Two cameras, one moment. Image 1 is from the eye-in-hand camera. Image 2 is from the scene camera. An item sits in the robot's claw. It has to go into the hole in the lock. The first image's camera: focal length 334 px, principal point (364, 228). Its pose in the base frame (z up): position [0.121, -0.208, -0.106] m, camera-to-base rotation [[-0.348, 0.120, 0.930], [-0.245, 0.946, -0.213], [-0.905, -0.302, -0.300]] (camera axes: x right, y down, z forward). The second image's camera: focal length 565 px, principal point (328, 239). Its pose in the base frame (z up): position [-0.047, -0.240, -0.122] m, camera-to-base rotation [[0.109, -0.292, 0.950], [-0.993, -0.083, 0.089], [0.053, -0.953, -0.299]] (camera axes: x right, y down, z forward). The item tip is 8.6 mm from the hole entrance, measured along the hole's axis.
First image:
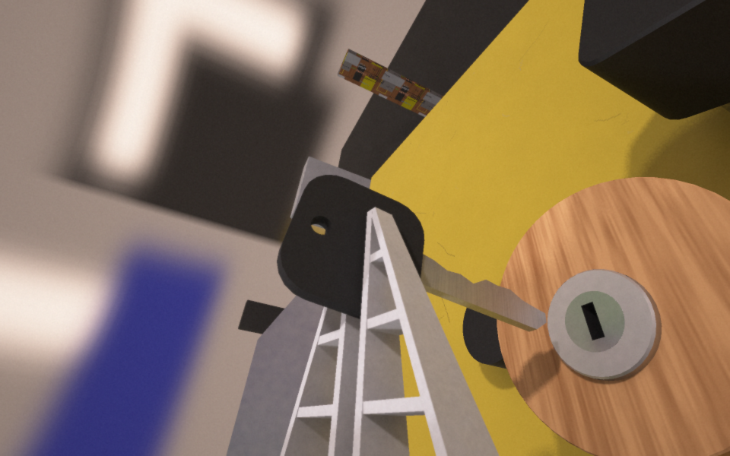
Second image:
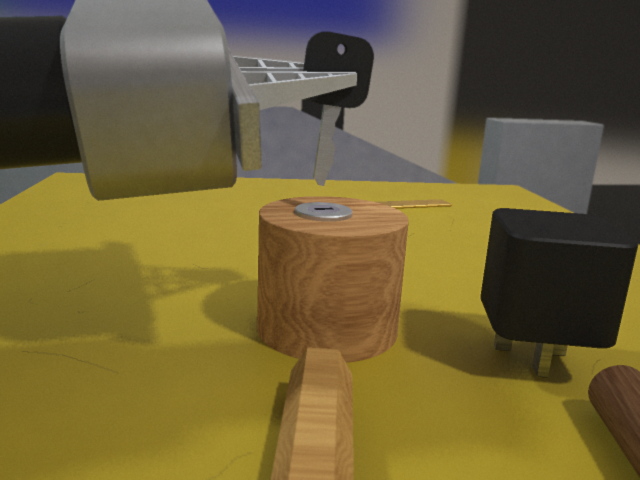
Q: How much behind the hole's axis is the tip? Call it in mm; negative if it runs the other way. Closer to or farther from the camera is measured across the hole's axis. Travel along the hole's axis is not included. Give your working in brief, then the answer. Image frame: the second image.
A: The second image: tip at (320, 185), hole at (323, 208)
The first image: tip at (541, 319), hole at (592, 320)
Let g be the gap along the axis, d the offset away from the second image's camera, and s the offset to the right in the second image
s ≈ -1.7 mm
In the second image it looks 9.6 mm out along the axis: 0.97 g + 0.25 d = 9.6
In the first image it looks 8.9 mm out along the axis: 0.59 g + 0.78 d + 0.21 s = 8.9
Solving: g = 8.5 mm, d = 5.4 mm
=> 5.4
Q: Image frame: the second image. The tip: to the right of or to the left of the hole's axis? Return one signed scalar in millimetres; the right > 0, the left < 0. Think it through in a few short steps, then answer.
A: Tip at (320, 185), hole at (323, 208)
Gap along the axis ≈ 8.6 mm
Pushed straight in, it lands at (319, 205)
Its miss has a component of 4.1 px to the left
Scale that way ≈ 2.44 px/mm
Offset = 4.1 / 2.44 = 1.7 mm
=> -1.7
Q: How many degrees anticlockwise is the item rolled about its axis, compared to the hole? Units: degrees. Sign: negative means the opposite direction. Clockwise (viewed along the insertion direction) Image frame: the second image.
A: -2
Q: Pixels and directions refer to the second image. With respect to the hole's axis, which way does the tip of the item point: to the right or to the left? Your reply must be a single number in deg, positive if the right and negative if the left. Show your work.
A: Tip at (320, 185)
50 mm back along its center line: (339, 58)
If it were straight, that would be at (327, 57)
The difference has a component of 12.5 px to the right
At about 2.59 px/mm, that's 12.5 / 2.59 = 4.8 mm
Its back end leans asin(4.8 / 50) = 6° that way, so its tip points to the left
=> -6
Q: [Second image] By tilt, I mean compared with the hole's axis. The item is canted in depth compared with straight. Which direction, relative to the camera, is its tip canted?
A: Toward the camera
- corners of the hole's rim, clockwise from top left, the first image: (581, 305), (592, 301), (605, 337), (592, 340)
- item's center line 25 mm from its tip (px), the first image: (447, 280)
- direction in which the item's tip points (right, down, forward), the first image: [0.90, 0.38, 0.22]
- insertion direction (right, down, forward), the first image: [0.91, 0.30, 0.30]
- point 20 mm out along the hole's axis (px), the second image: (326, 159)
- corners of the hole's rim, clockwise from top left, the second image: (313, 208), (331, 207), (334, 209), (315, 210)
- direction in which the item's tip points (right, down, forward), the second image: [-0.15, 0.96, 0.24]
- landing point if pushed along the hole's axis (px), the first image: (569, 327)
